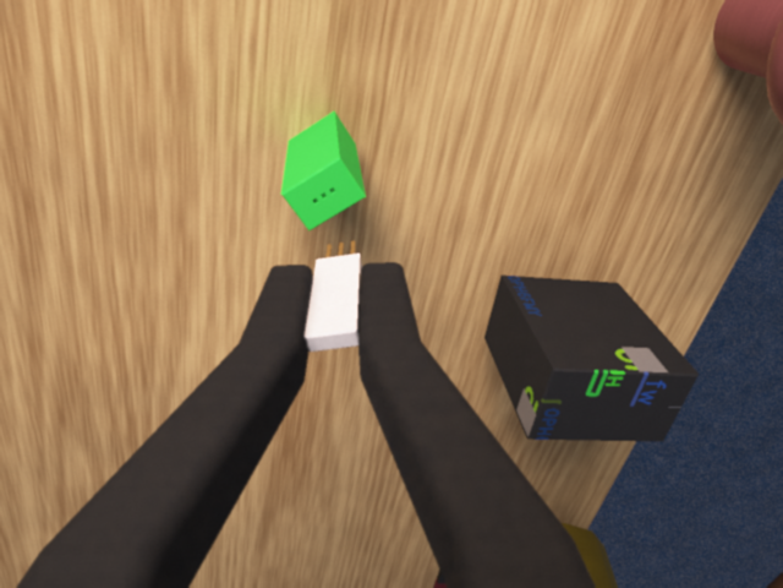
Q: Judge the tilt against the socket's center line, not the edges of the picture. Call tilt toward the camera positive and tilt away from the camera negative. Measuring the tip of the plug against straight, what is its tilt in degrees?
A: +3°
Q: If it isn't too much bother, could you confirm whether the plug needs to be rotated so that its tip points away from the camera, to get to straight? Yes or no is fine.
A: Yes
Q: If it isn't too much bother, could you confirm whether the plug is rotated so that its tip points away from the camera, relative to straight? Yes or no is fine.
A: No
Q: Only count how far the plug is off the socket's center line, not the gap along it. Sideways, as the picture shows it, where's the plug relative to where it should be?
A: Too far right
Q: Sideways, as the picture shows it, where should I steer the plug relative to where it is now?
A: Further left
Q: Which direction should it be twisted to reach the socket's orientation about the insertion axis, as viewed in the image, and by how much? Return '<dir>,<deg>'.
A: counterclockwise,22
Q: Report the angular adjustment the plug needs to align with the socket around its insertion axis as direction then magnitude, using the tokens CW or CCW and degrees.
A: CCW 22
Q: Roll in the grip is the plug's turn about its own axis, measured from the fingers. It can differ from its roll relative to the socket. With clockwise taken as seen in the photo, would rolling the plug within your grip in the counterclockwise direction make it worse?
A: Yes
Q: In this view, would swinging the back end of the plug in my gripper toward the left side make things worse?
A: Yes
